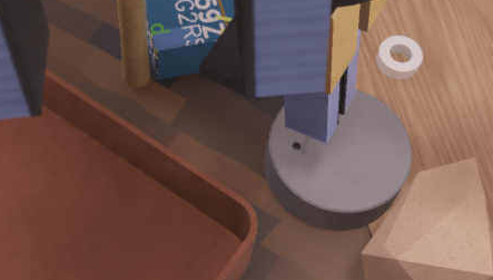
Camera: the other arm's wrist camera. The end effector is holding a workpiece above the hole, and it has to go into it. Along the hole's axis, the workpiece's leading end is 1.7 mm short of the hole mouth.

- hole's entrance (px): (296, 146)
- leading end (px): (304, 150)
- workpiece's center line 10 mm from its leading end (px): (309, 140)
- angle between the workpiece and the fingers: 14 deg
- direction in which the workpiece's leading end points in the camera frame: [-0.08, 0.42, 0.90]
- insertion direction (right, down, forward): [-0.01, 0.48, 0.88]
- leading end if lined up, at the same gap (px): (296, 144)
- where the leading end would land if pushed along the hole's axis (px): (303, 152)
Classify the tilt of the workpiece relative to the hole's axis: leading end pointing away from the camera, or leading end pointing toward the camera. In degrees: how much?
away, 2 deg
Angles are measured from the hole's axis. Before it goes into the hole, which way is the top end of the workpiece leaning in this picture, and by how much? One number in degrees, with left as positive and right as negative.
-5°
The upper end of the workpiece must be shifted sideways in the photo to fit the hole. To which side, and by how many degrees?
Left, 5°
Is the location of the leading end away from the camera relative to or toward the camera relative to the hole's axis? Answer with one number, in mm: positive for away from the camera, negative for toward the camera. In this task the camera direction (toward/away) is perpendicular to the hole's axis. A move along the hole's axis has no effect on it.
-1.7
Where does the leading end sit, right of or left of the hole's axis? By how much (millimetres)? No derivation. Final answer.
right, 3.5 mm
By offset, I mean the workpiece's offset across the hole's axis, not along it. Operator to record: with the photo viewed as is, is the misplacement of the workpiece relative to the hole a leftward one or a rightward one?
Rightward
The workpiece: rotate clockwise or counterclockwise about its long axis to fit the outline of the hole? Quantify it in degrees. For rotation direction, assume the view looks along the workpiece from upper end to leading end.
Hard to tell from this view: probably between 33 deg clockwise and 2 deg clockwise. I'd look again from closer, or from another side.
